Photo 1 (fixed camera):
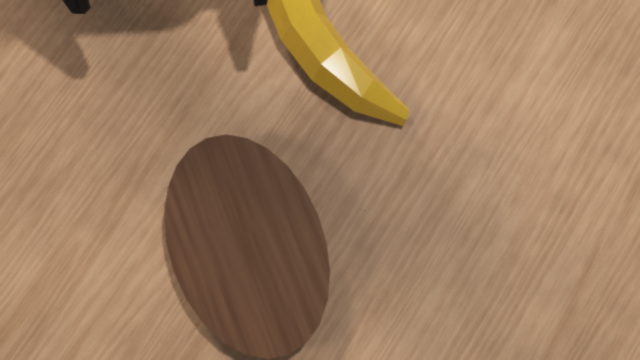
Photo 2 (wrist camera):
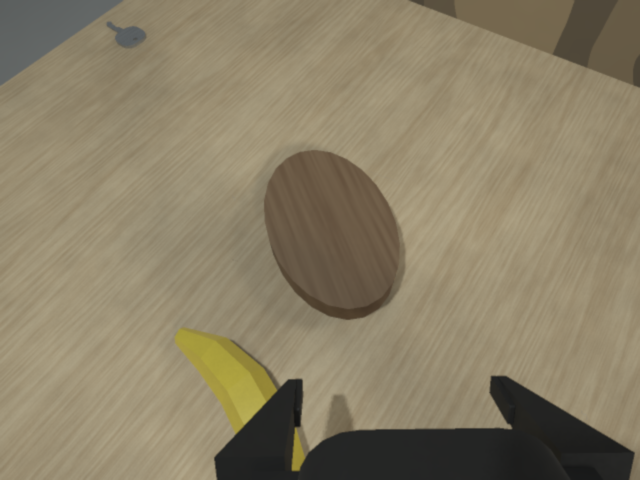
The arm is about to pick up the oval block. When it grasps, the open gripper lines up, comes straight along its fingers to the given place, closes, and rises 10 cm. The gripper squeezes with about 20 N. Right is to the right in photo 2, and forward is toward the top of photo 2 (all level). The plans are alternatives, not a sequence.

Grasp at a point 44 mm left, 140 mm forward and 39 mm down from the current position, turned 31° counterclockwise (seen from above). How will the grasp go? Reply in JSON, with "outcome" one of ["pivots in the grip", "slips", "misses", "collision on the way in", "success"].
{"outcome": "misses"}

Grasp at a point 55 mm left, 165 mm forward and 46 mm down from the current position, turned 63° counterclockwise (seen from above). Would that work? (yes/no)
no

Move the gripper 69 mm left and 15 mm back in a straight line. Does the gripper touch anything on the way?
No
